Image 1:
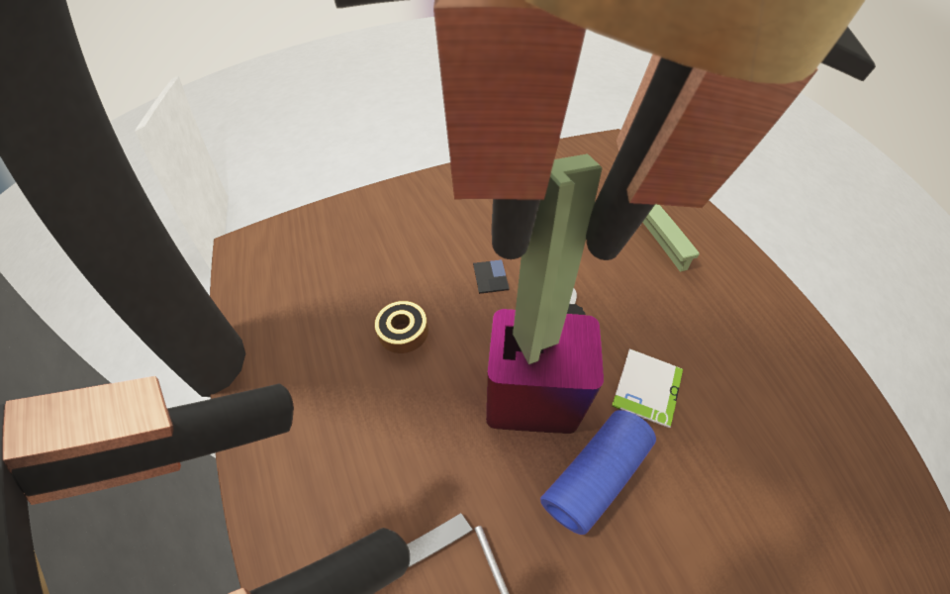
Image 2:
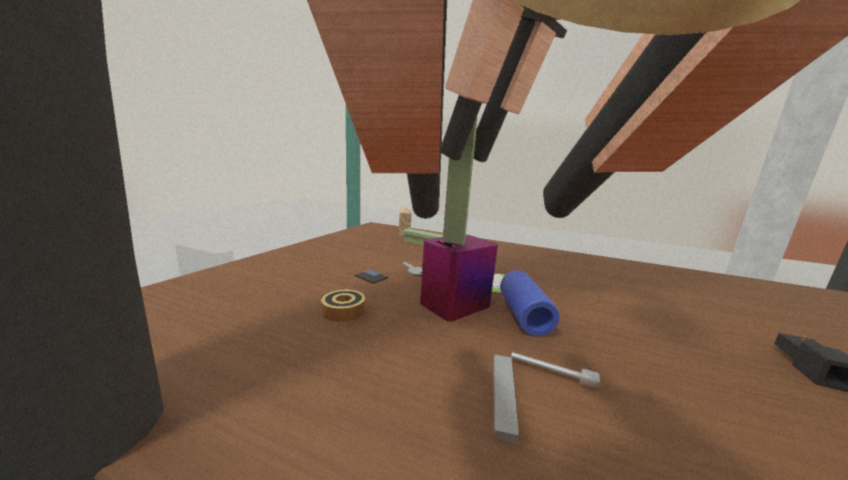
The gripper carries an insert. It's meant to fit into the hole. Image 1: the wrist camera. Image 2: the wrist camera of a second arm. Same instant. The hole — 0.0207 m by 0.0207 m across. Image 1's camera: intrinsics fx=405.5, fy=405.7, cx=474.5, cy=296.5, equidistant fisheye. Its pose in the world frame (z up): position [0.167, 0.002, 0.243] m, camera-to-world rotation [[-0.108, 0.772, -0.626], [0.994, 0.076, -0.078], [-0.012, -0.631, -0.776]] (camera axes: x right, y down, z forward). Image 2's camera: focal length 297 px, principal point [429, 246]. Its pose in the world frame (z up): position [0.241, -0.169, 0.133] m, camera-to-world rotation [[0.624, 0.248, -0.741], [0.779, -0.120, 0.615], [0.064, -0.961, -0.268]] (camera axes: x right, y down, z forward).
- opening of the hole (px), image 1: [524, 343]
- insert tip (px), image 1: [537, 343]
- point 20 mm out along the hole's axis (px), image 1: [528, 321]
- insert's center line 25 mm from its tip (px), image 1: [543, 315]
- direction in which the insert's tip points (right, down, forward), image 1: [0.01, 0.63, 0.78]
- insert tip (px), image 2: [456, 241]
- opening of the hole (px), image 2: [450, 243]
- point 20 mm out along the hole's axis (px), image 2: [452, 221]
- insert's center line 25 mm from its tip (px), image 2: [458, 214]
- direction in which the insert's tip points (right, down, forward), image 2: [-0.06, 0.96, 0.27]
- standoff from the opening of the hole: 0.6 mm
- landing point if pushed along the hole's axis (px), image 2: [456, 242]
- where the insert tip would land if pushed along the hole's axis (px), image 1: [537, 344]
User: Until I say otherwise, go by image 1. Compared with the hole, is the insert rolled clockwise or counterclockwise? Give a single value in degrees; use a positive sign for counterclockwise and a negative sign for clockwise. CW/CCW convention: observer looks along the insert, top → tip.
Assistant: 27.0
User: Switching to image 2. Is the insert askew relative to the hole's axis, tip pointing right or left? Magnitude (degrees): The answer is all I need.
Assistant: 0.0°
